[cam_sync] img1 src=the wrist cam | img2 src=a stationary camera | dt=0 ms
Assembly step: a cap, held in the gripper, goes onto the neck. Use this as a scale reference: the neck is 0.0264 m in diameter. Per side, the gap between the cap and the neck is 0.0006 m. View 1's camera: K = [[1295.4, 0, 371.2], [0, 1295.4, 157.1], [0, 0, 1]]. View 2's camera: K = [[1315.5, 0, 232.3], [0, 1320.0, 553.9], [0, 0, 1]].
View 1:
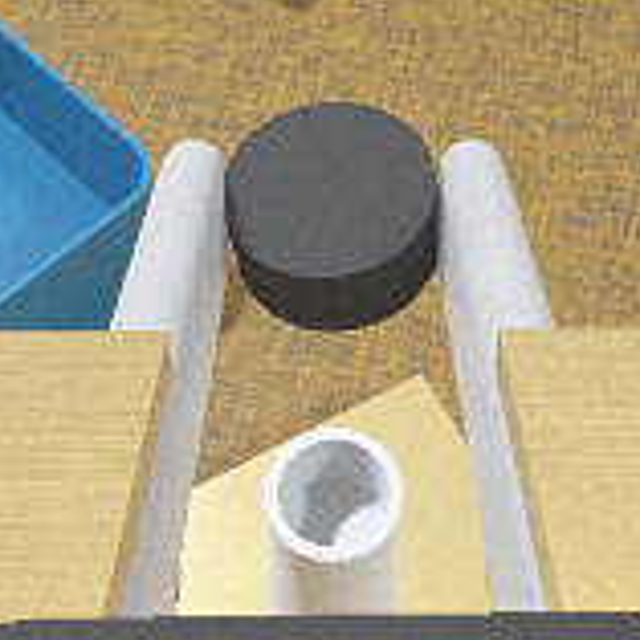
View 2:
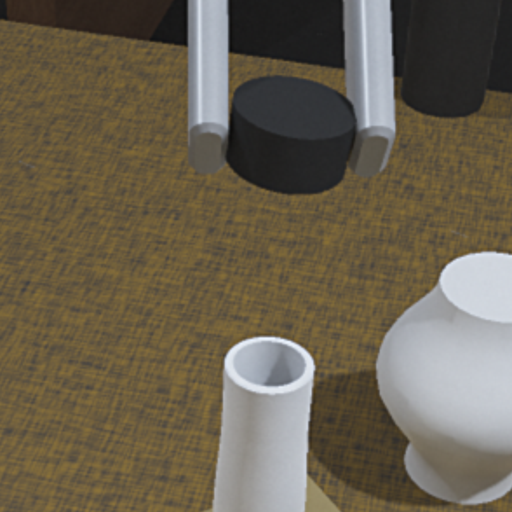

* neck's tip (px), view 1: (333, 491)
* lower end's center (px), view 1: (338, 243)
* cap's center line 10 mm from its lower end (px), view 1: (331, 205)
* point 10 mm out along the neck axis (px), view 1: (333, 470)
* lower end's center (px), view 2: (285, 162)
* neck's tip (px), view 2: (269, 363)
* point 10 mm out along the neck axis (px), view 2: (271, 335)
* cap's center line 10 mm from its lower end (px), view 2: (291, 125)
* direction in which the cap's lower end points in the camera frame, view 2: [-0.14, 0.69, 0.71]
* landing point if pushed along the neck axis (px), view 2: (268, 384)
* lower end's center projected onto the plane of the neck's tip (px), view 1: (337, 445)
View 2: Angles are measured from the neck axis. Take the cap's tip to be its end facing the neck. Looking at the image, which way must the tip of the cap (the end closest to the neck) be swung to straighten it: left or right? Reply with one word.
right
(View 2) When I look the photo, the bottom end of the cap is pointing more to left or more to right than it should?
left
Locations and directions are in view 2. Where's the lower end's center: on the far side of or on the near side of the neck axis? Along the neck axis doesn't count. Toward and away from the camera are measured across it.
near side
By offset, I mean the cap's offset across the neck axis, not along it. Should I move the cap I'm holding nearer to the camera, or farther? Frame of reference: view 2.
I should move it farther.
